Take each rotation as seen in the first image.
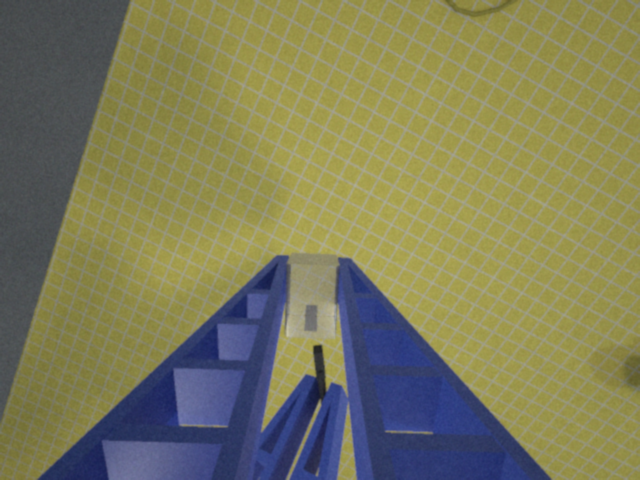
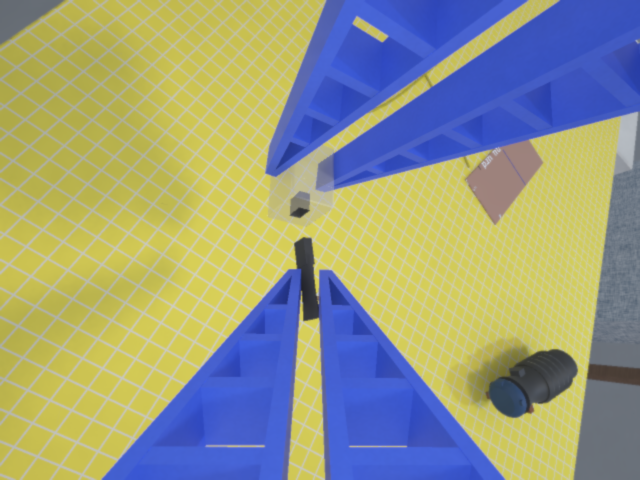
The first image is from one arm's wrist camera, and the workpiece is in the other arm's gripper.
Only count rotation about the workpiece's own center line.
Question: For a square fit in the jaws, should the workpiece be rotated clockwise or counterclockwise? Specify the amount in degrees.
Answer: 31° clockwise

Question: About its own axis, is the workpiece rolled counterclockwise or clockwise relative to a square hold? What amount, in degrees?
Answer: 31° counterclockwise

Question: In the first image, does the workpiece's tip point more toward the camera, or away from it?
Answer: Toward
